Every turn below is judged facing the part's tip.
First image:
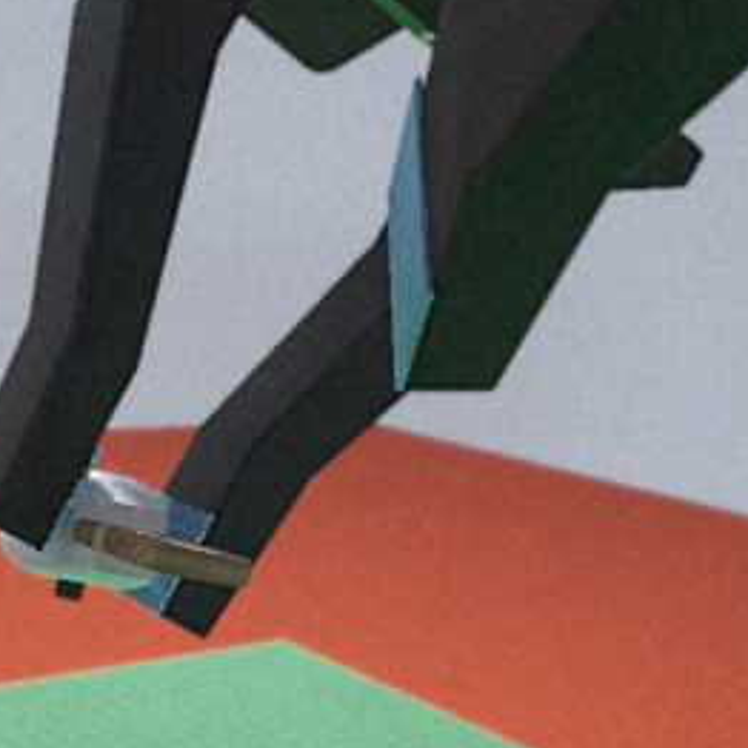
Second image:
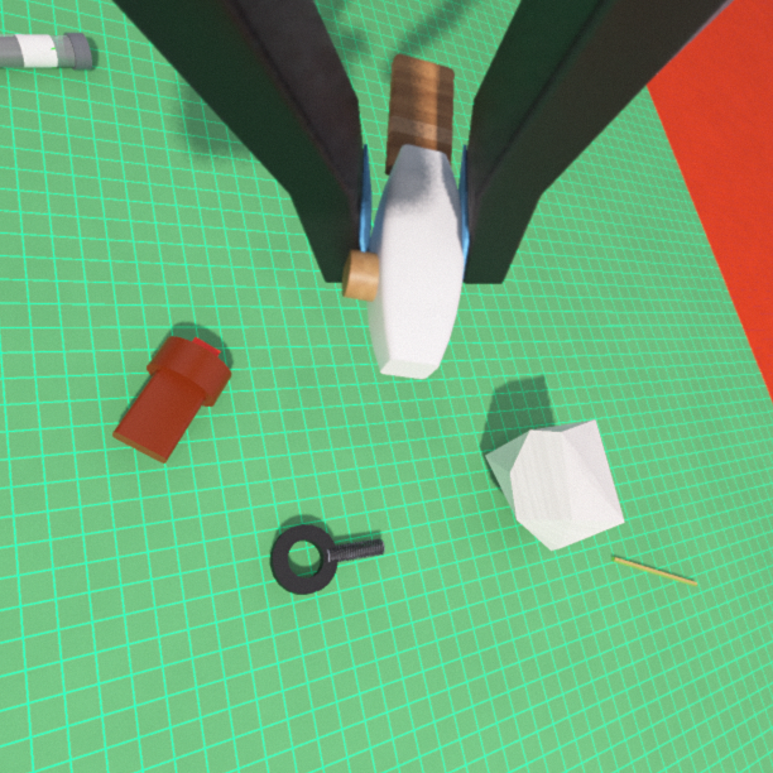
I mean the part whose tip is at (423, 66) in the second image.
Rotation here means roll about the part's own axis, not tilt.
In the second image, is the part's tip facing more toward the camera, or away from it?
away

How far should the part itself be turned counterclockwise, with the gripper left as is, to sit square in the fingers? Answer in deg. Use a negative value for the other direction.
-17
